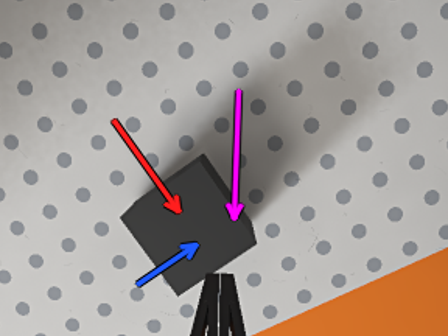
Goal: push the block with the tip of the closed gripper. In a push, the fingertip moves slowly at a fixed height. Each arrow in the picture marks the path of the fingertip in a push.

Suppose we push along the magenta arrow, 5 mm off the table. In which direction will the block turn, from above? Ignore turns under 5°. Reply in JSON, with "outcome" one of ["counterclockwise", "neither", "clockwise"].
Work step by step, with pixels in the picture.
The push goes from [238, 91] to [234, 217].
In the picture, it goes mostly down.
The center of mass is at [191, 220]. Projected to the push's height, it's at [193, 212].
The push's line passes right of the center of mass.
Pushing down, right of the center of mass, turns it clockwise.
Answer: {"outcome": "clockwise"}
